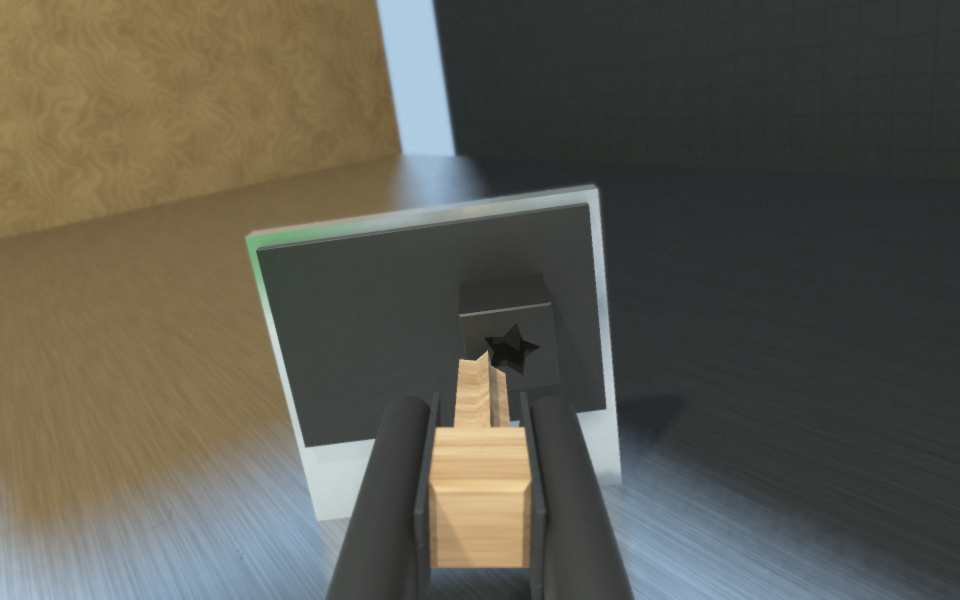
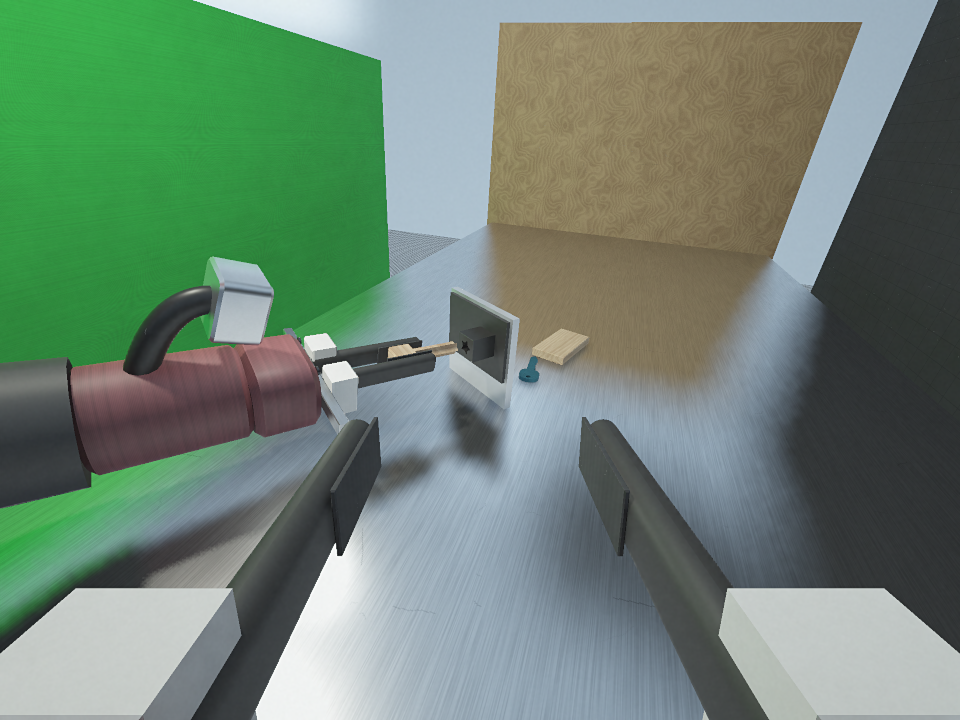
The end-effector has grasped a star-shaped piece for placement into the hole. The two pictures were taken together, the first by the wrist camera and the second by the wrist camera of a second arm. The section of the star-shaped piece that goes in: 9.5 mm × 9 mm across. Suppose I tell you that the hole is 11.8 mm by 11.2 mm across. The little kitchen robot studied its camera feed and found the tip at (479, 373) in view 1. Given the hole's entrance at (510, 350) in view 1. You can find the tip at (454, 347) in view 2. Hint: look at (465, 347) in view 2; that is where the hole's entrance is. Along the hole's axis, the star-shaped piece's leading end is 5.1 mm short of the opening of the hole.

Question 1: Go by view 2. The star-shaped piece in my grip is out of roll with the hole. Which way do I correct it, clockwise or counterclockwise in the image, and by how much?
Counterclockwise, by 8°.
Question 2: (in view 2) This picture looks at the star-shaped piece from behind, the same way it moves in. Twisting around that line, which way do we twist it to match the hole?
Counterclockwise.
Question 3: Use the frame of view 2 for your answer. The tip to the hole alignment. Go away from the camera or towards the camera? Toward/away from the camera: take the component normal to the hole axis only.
Towards
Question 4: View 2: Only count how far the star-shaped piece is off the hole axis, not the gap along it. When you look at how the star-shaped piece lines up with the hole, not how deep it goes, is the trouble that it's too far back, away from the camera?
Yes
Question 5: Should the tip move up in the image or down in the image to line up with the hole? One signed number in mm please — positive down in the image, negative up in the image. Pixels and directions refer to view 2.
2
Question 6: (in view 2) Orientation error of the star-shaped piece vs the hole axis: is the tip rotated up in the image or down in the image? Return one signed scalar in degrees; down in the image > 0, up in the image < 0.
3
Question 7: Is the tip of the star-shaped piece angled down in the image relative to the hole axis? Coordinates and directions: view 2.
Yes
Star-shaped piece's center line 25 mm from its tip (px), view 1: (479, 430)
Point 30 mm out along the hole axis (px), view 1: (520, 423)
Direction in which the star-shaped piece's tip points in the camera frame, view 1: [0.00, -0.27, 0.96]
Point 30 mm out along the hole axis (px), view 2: (430, 356)
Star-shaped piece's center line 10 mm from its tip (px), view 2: (443, 349)
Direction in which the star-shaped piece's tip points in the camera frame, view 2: [0.80, -0.18, 0.57]
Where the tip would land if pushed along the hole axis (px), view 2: (460, 345)
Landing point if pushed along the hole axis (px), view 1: (479, 362)
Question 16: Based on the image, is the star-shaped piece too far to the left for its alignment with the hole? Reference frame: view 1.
Yes
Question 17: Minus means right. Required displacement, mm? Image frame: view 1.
-6 mm
